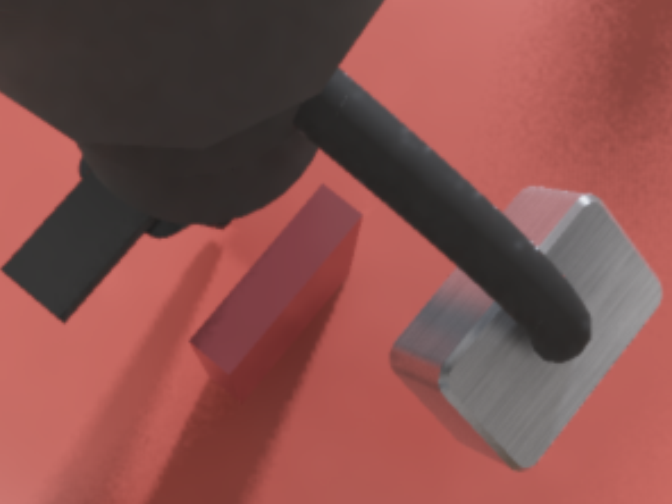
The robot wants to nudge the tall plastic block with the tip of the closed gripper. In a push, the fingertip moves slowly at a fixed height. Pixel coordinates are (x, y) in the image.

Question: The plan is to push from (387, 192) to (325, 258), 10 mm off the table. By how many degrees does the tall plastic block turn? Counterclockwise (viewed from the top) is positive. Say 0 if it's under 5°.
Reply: 0
